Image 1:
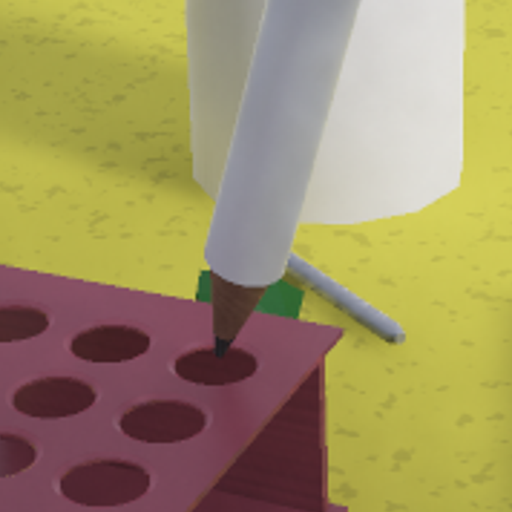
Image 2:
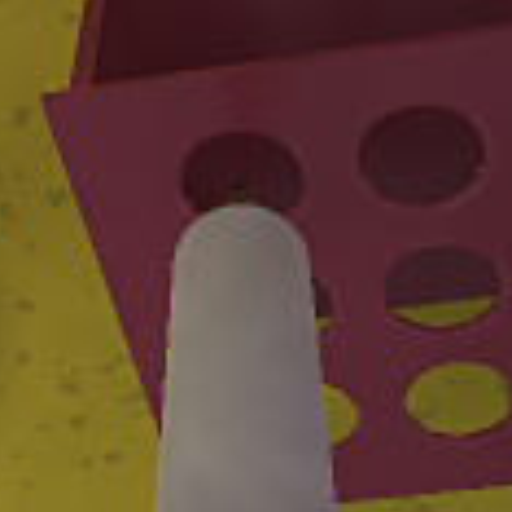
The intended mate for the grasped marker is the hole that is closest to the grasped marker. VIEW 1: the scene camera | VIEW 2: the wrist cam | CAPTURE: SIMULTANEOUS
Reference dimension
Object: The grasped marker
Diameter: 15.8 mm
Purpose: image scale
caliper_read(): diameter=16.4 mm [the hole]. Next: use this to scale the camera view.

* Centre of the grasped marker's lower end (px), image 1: [219, 355]
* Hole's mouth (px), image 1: [215, 361]
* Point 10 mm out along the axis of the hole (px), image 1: [213, 316]
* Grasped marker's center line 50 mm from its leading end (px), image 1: [272, 155]
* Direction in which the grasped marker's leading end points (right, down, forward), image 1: [-0.12, 0.80, 0.58]
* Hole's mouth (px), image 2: [241, 185]
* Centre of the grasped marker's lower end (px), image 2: [239, 188]
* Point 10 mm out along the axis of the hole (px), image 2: [239, 237]
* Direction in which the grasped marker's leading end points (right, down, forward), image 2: [0.00, -0.44, 0.90]
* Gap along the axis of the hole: 1.5 mm
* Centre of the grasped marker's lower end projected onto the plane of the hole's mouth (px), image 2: [240, 181]
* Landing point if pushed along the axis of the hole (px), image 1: [219, 362]

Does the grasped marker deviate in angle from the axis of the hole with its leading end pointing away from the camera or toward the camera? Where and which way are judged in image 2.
Away

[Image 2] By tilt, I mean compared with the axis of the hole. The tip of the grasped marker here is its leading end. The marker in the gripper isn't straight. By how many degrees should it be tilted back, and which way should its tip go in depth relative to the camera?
18.7°, tip toward the camera
